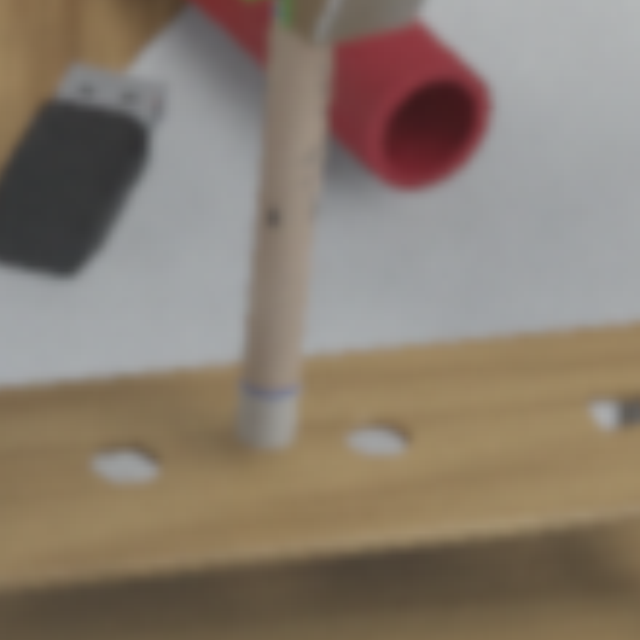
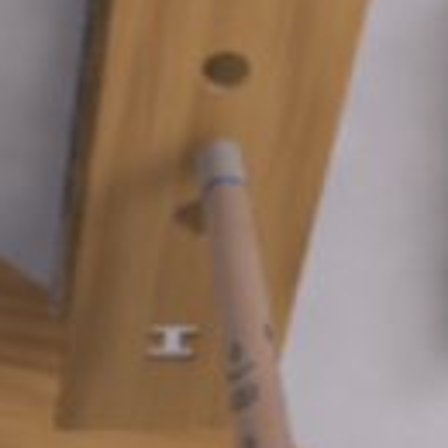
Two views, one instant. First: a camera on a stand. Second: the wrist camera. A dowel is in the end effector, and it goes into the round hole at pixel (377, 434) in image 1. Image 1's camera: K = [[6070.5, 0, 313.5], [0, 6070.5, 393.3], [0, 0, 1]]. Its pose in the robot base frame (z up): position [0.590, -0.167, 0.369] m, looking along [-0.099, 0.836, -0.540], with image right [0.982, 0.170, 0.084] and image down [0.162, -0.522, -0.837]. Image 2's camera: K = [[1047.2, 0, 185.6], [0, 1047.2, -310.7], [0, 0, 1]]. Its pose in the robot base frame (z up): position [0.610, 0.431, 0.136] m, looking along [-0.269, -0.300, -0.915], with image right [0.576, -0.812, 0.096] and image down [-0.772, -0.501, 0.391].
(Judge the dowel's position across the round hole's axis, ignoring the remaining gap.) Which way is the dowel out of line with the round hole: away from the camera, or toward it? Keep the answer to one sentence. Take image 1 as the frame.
It is out of line toward the camera.
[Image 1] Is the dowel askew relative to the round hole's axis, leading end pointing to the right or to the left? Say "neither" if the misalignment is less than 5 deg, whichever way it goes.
neither
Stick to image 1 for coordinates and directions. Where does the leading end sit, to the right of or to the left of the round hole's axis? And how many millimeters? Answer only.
Left, 11.6 mm
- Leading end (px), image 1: (264, 431)
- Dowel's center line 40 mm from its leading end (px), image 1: (296, 95)
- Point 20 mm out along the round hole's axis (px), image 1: (394, 271)
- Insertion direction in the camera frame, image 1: [-0.08, 0.84, 0.54]
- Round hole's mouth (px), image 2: (225, 72)
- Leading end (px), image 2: (218, 156)
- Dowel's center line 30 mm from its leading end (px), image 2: (252, 369)
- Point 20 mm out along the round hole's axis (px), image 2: (247, 195)
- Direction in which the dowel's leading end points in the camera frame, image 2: [-0.10, -0.39, 0.92]
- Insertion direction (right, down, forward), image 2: [-0.10, -0.39, 0.92]
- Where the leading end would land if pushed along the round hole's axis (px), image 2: (216, 143)
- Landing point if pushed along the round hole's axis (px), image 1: (262, 451)
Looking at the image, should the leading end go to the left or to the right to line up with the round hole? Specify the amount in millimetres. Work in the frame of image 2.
Right, 2.8 mm
